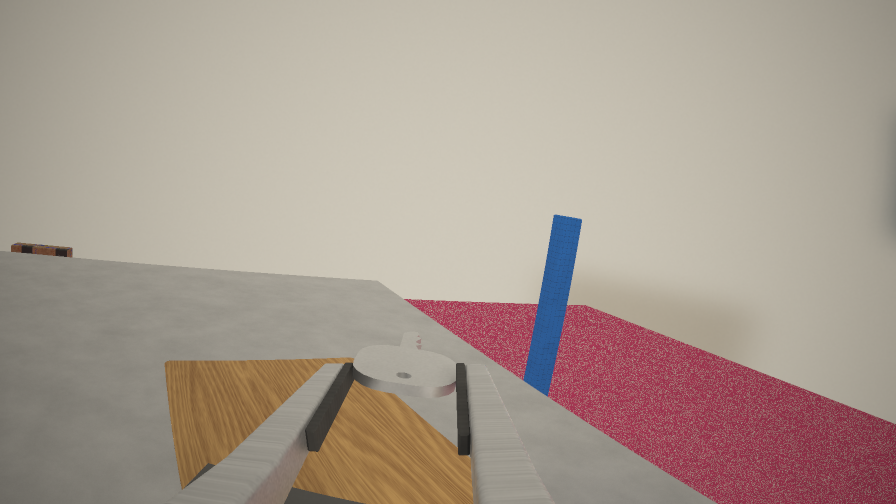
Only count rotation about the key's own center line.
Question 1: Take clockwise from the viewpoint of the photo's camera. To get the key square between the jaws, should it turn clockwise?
no

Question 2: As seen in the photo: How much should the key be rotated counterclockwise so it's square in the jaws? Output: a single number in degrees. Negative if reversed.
+9.2
